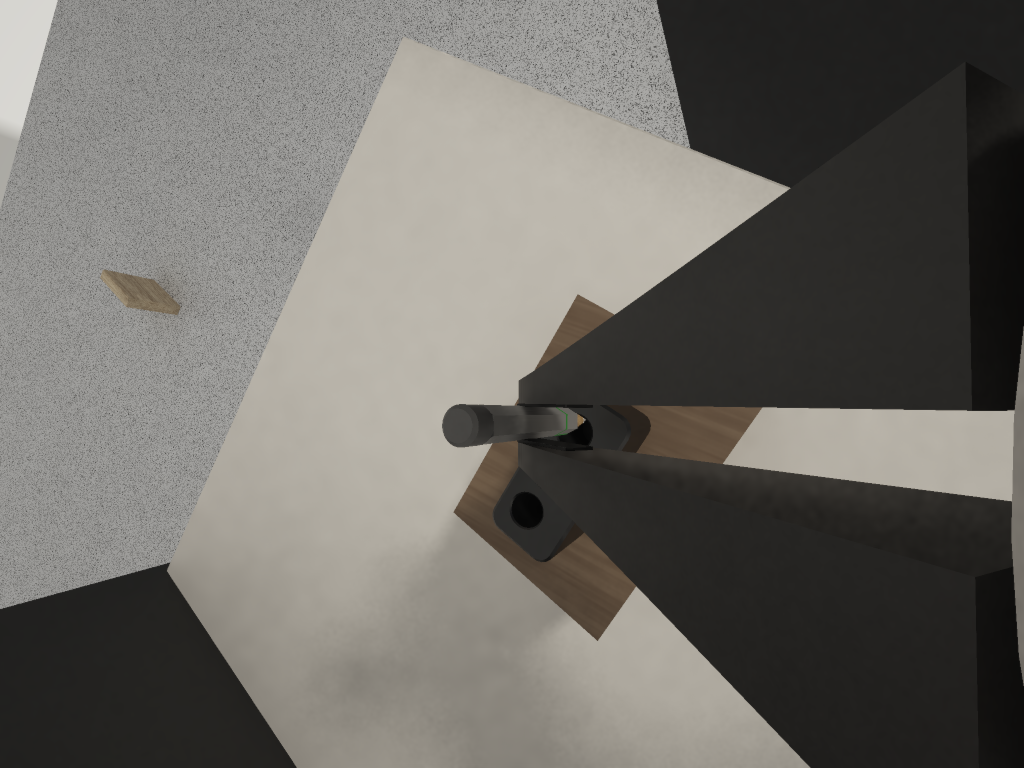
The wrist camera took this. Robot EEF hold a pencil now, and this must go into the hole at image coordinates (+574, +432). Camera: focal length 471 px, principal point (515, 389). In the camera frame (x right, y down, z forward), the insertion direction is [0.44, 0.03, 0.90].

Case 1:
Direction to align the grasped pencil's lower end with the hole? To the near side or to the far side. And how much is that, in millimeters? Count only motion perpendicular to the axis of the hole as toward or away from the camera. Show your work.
Leading end at (584, 419), hole at (574, 432)
Gap along the axis ≈ 9.2 mm
Pushed straight in, it lands at (591, 419)
Its miss has a component of 19.0 px to the near side
Scale that way ≈ 2.34 px/mm
Offset = 19.0 / 2.34 = 8.1 mm
Answer: far side, 8.1 mm
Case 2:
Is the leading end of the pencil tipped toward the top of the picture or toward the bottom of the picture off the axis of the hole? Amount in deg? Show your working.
Leading end at (584, 419)
50 mm back along its center line: (530, 422)
If it were straight, that would be at (530, 425)
The difference has a component of 2.7 px toward the top of the picture
At about 3.42 px/mm, that's 2.7 / 3.42 = 0.8 mm
Its tail end leans asin(0.8 / 50) = 1° that way, so its leading end points toward the bottom of the picture
Answer: down, 1°
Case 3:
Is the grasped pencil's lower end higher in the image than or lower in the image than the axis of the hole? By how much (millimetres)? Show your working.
Leading end at (584, 419), hole at (574, 432)
Gap along the axis ≈ 9.2 mm
Pushed straight in, it lands at (591, 419)
Its miss has a component of 10.9 px toward the top of the picture
Scale that way ≈ 2.45 px/mm
Offset = 10.9 / 2.45 = 4.4 mm
Answer: higher, 4.4 mm
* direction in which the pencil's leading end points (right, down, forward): [0.44, 0.04, 0.89]
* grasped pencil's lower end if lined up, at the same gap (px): (566, 433)
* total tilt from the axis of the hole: 1°
